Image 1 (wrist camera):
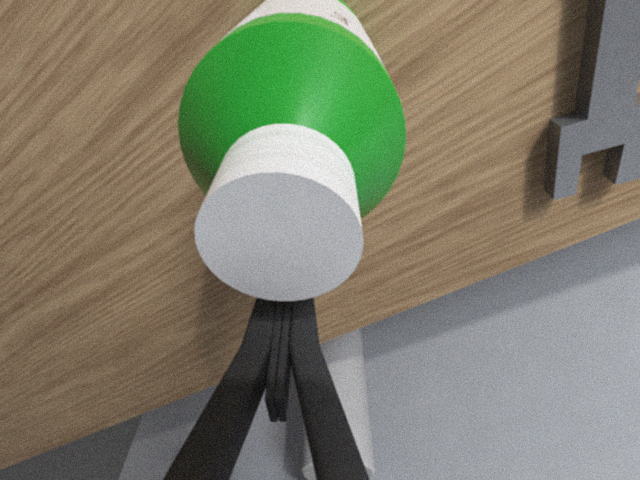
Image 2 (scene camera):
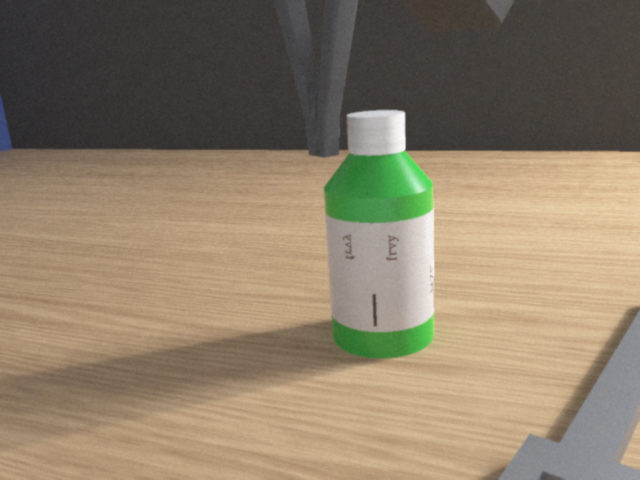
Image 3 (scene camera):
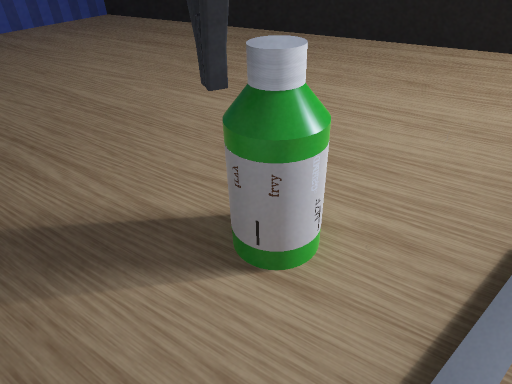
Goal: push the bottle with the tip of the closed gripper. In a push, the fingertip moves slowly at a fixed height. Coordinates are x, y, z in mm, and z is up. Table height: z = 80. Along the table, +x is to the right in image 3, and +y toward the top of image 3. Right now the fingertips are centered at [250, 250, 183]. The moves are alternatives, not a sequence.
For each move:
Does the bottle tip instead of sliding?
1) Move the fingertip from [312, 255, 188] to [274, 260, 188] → Yes
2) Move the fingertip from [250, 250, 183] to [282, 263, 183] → Yes
